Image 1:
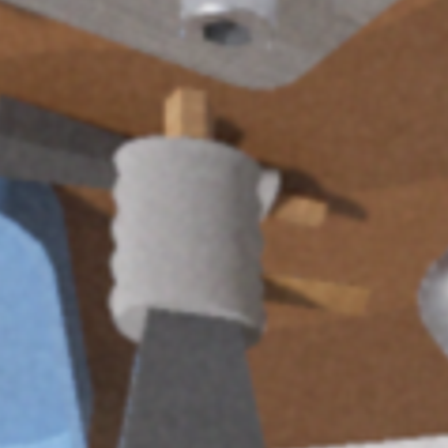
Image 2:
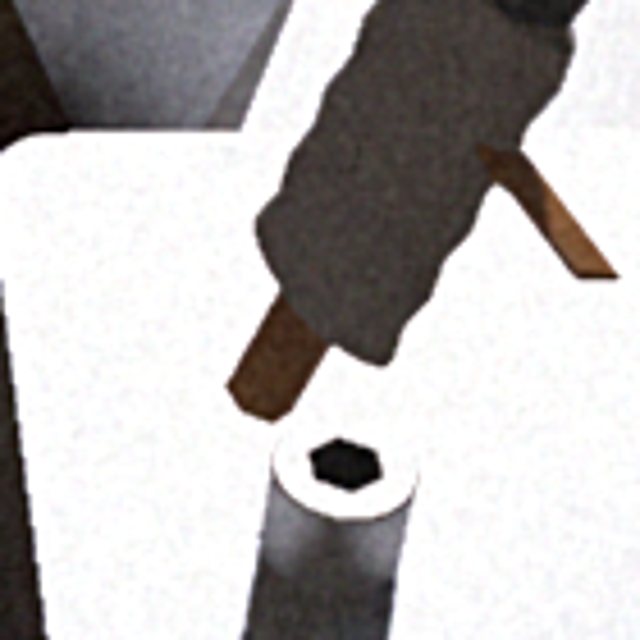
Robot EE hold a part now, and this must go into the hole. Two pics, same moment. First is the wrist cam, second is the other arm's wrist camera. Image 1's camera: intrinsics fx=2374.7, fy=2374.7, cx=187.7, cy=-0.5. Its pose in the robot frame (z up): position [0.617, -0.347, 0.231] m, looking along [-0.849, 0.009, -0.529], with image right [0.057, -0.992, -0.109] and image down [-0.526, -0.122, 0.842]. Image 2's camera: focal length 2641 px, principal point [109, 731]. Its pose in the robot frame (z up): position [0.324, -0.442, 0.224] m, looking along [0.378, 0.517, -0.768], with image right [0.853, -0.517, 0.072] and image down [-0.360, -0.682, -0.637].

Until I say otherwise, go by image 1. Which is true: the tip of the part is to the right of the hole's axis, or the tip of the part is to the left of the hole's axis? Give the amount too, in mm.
Left, 3.0 mm
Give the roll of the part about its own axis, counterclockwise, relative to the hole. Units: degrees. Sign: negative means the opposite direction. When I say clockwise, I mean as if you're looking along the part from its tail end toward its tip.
18
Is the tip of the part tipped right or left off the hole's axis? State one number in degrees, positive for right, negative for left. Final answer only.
-5
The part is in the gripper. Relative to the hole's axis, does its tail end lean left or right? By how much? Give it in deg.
Right, 5°
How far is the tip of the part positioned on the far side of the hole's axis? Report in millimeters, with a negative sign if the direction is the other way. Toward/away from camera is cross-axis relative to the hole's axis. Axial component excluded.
5.7
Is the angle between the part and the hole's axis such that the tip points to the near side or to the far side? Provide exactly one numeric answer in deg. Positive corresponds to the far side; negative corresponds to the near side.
19
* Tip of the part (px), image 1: [189, 103]
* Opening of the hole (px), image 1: [226, 34]
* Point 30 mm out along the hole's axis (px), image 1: [195, 298]
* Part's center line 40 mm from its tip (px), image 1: [189, 395]
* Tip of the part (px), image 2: [256, 402]
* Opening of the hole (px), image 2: [345, 464]
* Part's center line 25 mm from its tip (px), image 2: [444, 77]
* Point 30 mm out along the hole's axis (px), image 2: [420, 83]
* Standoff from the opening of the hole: 5.5 mm
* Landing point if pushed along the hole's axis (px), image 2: [247, 464]
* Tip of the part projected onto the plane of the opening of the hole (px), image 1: [194, 58]
